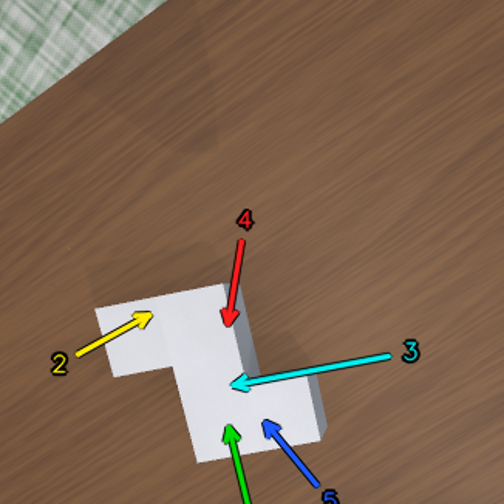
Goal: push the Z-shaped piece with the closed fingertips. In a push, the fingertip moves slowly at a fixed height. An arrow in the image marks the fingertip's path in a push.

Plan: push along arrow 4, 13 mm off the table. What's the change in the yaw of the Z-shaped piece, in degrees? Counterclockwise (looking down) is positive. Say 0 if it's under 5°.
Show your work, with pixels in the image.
The push goes from [241, 241] to [227, 323].
In the image, it goes mostly down.
The center of mass is at [219, 371].
The push's line passes through the center of mass.
Pushing down, through the center of mass, slides it with almost no turn.
Answer: 0
